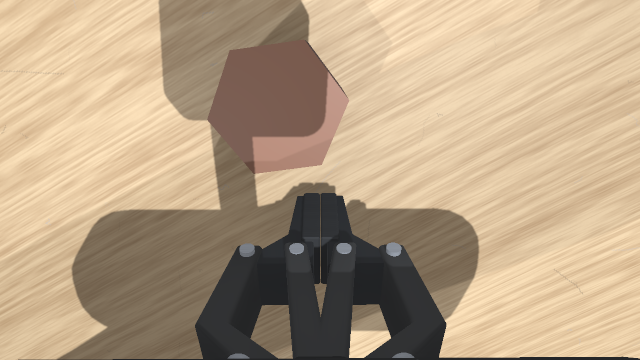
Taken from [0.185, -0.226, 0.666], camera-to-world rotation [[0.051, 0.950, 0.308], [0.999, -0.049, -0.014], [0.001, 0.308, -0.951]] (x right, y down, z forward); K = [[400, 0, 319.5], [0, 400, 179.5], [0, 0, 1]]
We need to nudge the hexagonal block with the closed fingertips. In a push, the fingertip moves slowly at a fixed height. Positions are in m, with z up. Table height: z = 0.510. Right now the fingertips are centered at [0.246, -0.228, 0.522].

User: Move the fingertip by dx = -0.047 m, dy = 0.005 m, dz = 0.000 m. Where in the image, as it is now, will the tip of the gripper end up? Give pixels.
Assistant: [326, 90]

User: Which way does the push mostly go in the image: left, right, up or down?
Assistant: up

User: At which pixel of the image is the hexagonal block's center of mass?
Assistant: [283, 101]

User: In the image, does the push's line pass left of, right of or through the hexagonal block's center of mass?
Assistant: Right of it

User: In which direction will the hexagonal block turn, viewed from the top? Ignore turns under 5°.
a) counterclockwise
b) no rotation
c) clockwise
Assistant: a
